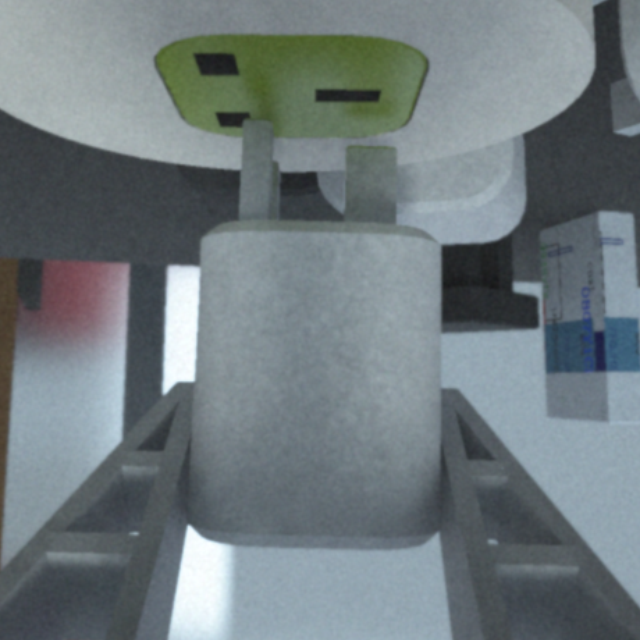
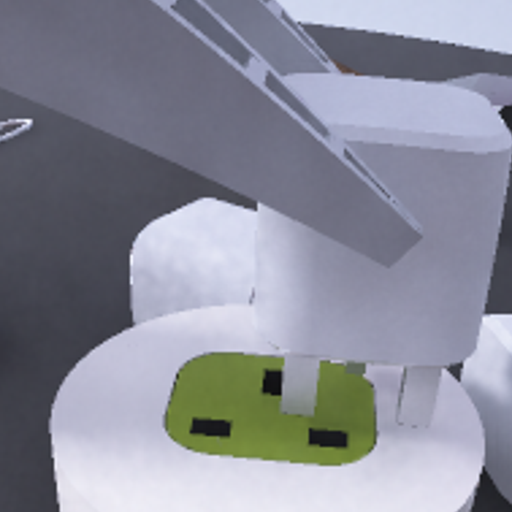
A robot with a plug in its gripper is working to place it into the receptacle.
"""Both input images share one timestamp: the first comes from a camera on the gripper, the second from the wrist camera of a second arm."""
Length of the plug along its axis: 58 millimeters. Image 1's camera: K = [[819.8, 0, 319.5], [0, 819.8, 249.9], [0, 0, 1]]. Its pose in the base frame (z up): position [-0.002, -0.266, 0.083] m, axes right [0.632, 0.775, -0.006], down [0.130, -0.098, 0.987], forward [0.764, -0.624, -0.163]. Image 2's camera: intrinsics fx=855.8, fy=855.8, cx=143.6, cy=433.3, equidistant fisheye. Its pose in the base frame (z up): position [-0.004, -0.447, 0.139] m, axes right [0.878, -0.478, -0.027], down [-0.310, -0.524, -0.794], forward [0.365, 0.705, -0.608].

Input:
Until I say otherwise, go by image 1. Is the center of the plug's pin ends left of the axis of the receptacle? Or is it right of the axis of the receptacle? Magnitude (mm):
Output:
Right, 4 mm
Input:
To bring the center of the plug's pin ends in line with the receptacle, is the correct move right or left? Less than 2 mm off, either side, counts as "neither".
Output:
Left
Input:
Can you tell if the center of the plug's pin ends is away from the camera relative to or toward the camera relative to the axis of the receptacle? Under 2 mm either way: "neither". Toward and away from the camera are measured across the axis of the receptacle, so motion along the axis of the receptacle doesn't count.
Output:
Away
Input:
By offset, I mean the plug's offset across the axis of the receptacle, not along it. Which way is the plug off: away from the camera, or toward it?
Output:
away
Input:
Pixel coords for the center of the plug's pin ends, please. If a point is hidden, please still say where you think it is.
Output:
(323, 147)
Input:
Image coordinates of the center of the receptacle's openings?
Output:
(294, 95)
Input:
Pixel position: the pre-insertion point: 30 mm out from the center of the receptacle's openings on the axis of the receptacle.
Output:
(291, 308)
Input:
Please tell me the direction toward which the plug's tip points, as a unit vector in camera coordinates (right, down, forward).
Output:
[0.03, -0.99, 0.16]
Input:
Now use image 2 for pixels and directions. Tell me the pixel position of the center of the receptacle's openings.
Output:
(273, 403)
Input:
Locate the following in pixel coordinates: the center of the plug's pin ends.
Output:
(354, 386)
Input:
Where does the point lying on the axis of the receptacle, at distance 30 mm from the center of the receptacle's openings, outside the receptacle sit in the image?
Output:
(282, 264)
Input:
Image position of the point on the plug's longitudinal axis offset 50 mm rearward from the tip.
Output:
(382, 142)
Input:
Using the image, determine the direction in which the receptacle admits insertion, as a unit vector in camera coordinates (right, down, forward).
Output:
[0.03, 0.79, 0.61]
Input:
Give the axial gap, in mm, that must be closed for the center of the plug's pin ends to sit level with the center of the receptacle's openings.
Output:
3 mm
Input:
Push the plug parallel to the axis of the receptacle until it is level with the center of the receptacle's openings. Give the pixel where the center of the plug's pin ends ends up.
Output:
(353, 398)
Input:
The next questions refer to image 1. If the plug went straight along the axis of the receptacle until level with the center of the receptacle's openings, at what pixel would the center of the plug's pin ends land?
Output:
(323, 130)
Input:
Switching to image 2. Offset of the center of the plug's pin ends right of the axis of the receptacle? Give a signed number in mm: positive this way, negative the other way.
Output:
16
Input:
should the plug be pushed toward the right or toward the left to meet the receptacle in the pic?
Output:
toward the left
